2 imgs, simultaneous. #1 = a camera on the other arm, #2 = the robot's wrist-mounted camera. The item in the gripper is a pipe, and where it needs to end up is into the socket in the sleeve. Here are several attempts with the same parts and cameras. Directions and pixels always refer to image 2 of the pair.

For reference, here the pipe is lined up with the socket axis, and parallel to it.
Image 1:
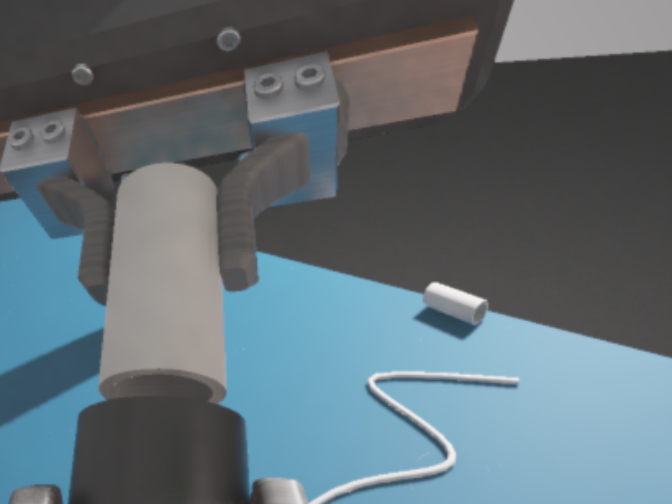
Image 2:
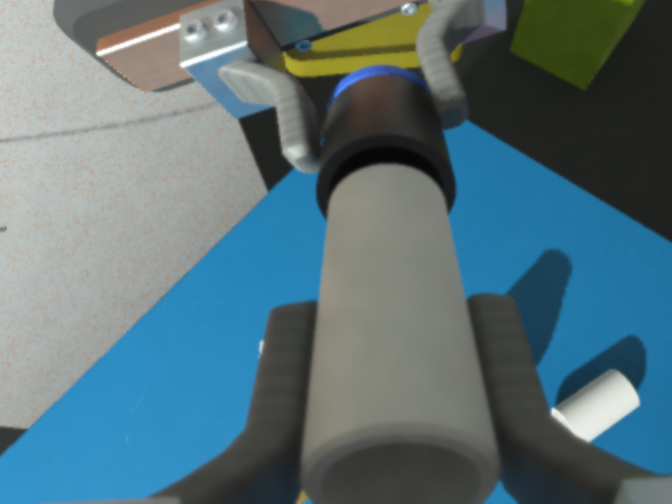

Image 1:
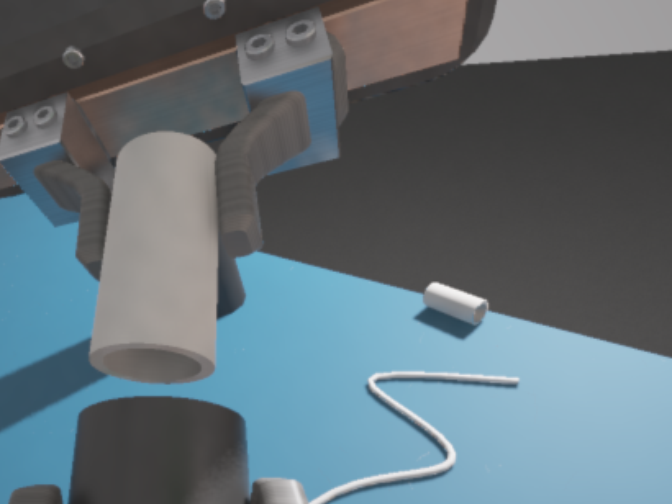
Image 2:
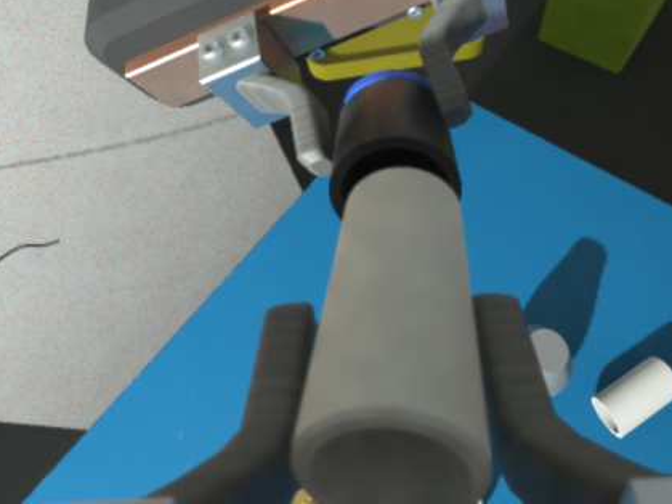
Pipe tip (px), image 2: [403, 216]
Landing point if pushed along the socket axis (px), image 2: [401, 184]
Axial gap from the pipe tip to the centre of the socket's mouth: 10 mm

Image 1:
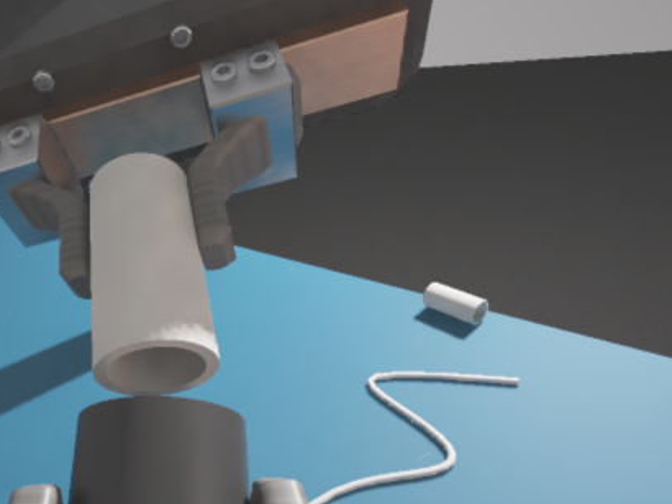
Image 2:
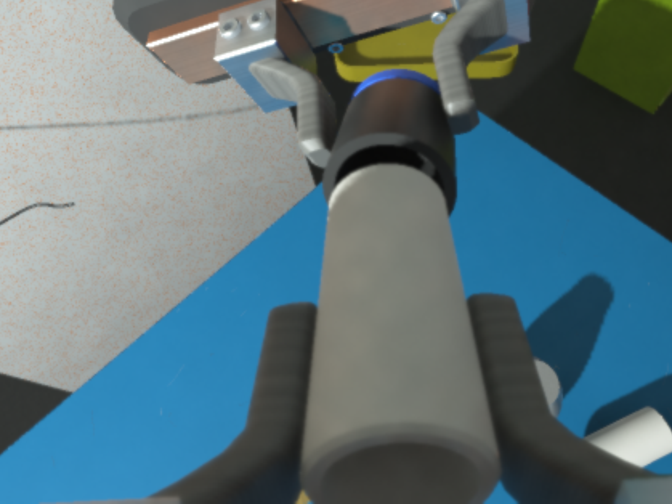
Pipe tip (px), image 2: [387, 212]
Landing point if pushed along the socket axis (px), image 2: [391, 184]
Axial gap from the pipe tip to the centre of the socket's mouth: 9 mm

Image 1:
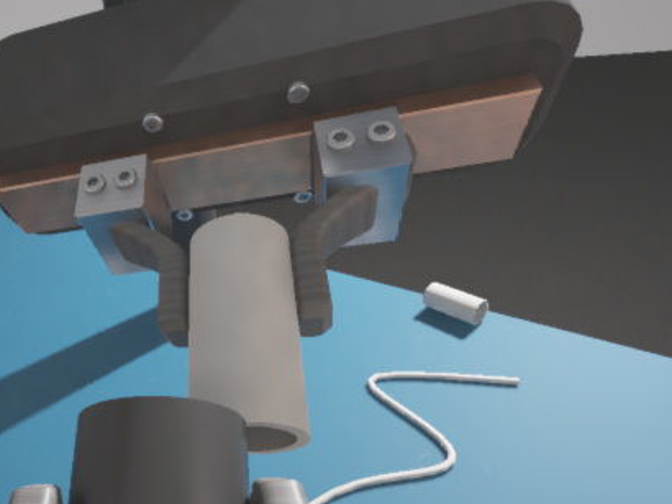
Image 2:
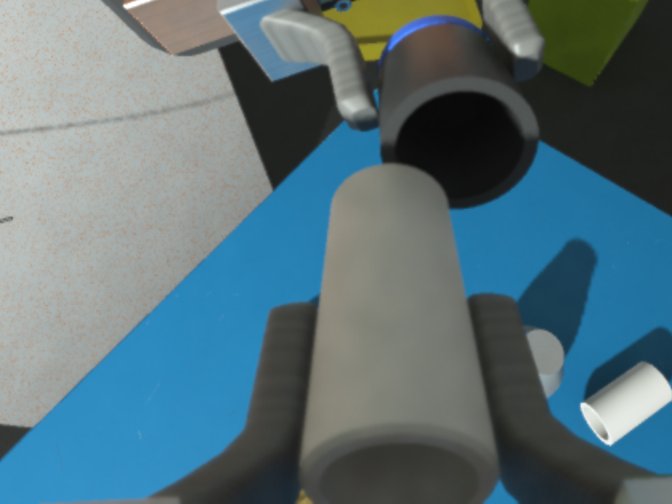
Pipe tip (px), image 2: [389, 211]
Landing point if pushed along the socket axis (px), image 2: [389, 210]
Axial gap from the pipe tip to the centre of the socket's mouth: 0 mm

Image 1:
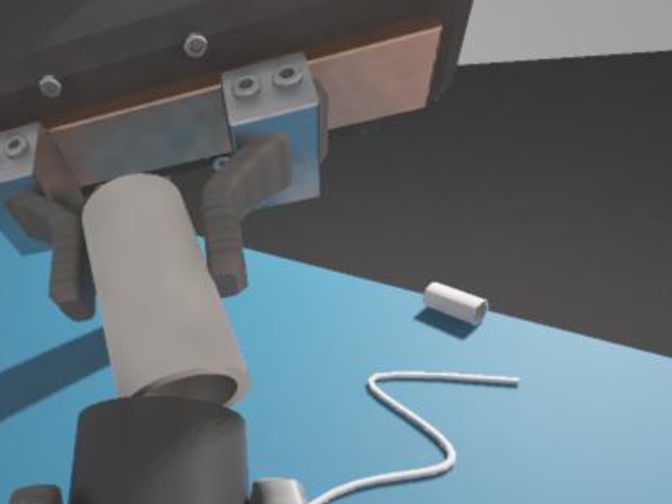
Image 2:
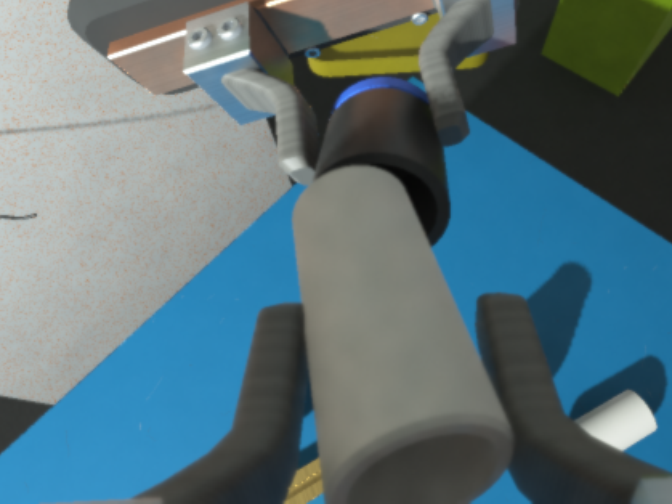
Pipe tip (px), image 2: [351, 214]
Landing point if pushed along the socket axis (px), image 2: [353, 203]
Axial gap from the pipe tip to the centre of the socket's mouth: 3 mm

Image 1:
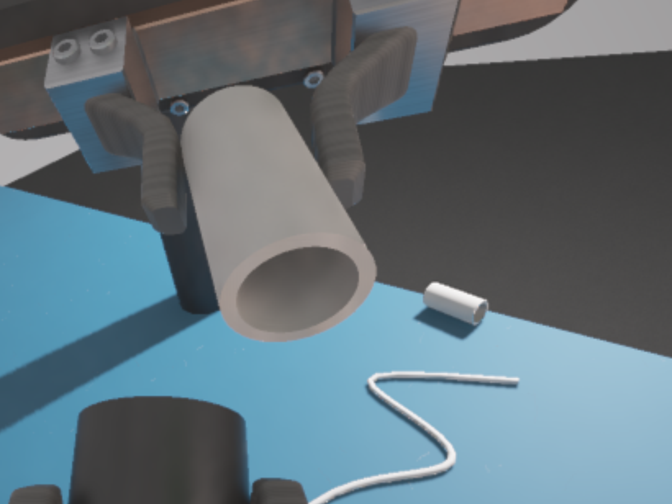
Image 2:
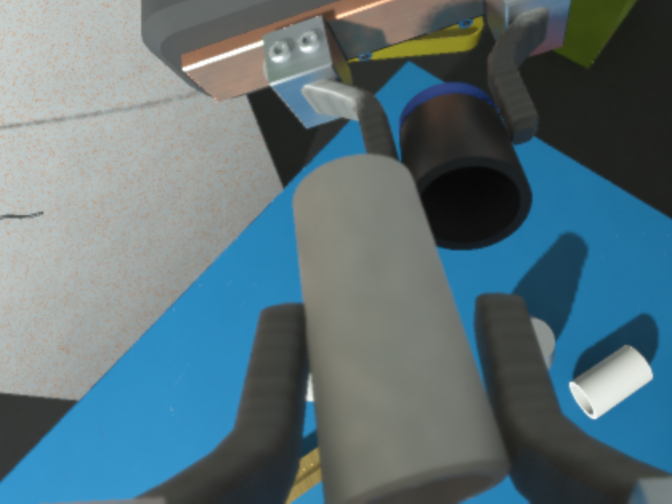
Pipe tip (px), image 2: [354, 196]
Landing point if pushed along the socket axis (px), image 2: [355, 153]
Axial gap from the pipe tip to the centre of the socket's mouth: 13 mm
